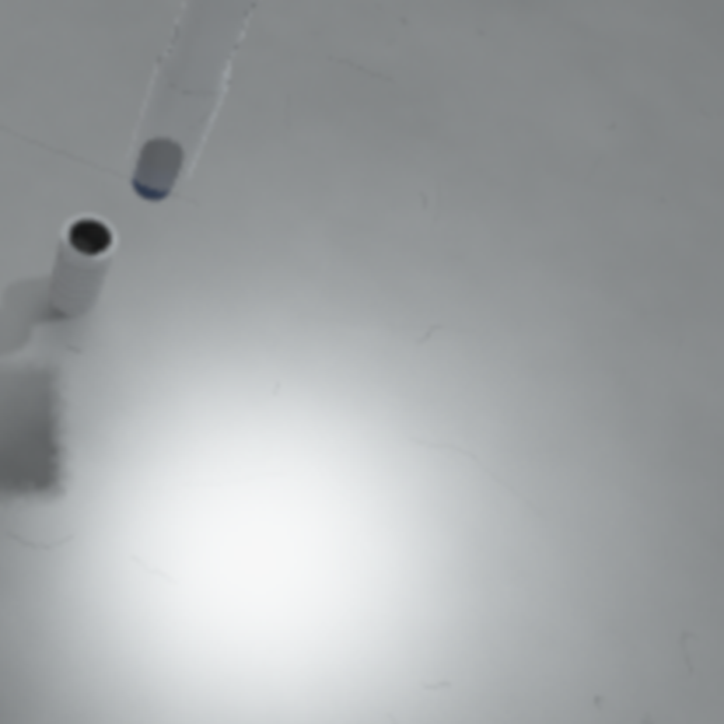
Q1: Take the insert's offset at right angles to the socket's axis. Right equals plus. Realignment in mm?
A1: -8.5 mm
